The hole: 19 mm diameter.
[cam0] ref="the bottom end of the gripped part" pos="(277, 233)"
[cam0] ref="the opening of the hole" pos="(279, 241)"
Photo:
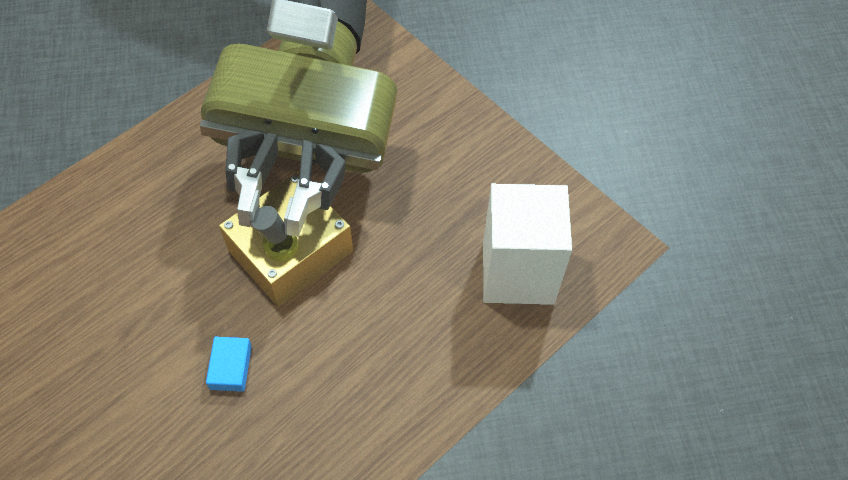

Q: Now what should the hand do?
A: Swing the gripped part's top 16 degrees to the right and 5 degrees nearer to the camera, pivoting on its bottom. Then push it straight in.
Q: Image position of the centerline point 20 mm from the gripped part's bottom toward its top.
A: (265, 219)
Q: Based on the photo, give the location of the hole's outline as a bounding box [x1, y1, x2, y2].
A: [266, 229, 292, 252]
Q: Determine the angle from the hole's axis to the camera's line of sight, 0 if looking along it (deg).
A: 31 degrees
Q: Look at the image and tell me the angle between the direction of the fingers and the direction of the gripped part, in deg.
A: 93 degrees
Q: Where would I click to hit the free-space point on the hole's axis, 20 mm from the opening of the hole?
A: (276, 227)
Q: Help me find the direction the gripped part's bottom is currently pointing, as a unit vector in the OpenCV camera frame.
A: [0.28, 0.48, 0.83]
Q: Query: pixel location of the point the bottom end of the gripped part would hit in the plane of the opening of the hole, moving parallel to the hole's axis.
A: (279, 241)
